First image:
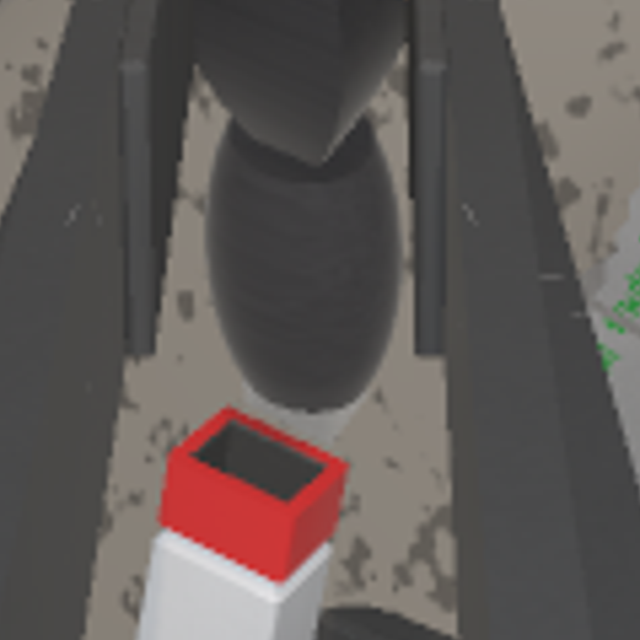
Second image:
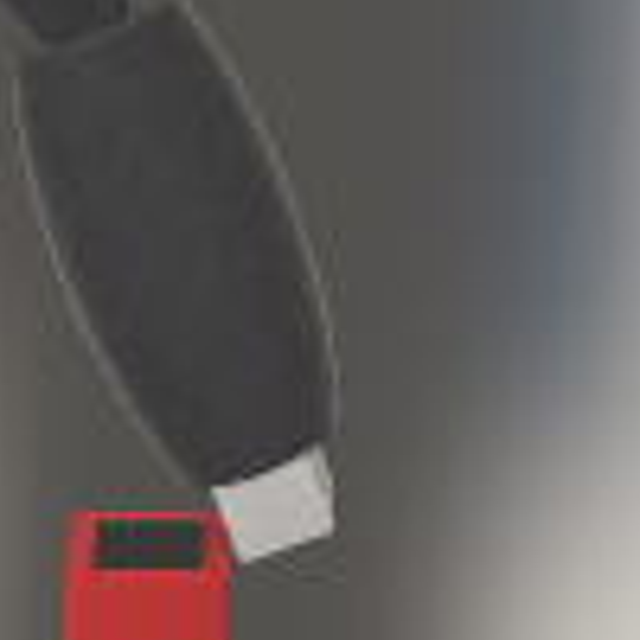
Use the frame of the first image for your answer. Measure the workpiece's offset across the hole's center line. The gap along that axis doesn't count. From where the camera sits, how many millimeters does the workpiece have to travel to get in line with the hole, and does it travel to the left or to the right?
2.9 mm, to the left
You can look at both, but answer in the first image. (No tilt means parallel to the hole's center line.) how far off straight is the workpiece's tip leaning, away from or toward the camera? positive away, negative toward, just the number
+19°
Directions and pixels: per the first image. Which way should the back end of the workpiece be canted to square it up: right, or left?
It should be canted right.
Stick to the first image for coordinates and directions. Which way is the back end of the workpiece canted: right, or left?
It's canted left.
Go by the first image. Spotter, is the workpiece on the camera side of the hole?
No
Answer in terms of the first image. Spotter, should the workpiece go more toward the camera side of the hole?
Yes
